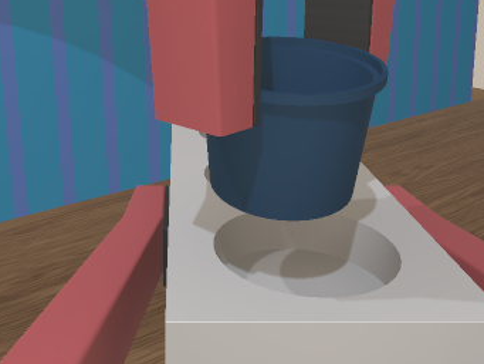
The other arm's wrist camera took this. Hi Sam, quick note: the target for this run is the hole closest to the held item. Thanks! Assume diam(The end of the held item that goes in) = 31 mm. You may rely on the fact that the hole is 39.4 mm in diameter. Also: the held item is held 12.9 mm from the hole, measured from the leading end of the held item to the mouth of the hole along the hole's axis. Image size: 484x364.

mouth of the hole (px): (304, 245)
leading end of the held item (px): (280, 181)
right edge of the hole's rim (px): (400, 255)
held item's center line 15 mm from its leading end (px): (284, 118)
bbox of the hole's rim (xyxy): [213, 208, 401, 297]
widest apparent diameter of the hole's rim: 189 px
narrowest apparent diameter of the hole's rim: 87 px
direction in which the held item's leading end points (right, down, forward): [0.00, 0.94, 0.34]
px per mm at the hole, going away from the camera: 2.2
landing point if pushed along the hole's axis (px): (277, 235)
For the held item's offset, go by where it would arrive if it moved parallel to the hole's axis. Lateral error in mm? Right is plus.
-5.7 mm
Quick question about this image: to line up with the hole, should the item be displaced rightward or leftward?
It should be displaced rightward.
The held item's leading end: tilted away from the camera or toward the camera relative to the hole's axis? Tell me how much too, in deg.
8 degrees away
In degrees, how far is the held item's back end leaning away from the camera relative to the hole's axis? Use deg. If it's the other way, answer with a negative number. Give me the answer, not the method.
-8
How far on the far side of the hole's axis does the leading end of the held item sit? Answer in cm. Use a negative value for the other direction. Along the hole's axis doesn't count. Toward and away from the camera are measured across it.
0.38
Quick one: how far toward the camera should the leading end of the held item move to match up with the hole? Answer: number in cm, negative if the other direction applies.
0.38
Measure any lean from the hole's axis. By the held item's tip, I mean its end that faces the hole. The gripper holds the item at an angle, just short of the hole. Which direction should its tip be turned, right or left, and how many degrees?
Right, 2 degrees
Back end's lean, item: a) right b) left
a
